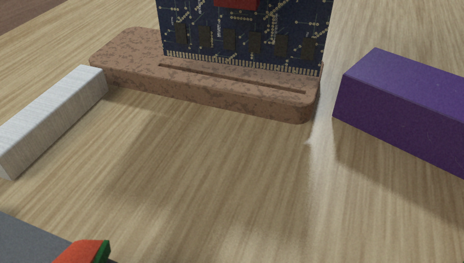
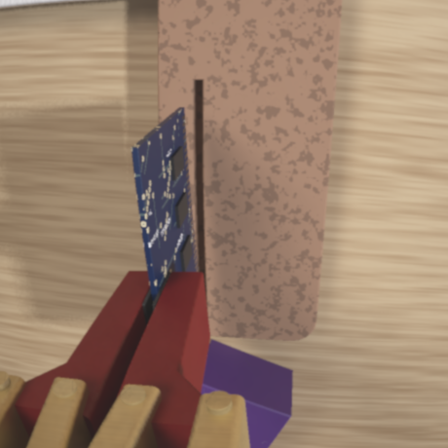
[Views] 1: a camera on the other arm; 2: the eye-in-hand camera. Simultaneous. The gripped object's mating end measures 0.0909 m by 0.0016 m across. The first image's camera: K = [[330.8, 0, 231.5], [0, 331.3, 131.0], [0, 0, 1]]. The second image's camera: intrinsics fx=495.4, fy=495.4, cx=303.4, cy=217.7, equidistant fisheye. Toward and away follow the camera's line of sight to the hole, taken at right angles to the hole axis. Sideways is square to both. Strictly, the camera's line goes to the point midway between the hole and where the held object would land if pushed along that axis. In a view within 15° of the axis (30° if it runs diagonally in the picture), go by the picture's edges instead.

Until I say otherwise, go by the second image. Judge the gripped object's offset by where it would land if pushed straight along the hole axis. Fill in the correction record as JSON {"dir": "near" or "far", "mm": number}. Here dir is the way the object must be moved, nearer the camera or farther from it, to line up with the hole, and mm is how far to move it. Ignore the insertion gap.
{"dir": "near", "mm": 5.7}
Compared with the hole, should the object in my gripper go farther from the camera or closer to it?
It should go closer to the camera.
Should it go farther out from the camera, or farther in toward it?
Farther in toward the camera, 5.7 mm.
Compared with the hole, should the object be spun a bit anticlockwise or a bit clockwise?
clockwise
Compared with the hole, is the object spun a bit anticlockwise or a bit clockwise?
anticlockwise
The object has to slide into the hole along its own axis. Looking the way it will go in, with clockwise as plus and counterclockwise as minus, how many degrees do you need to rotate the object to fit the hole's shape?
+3°
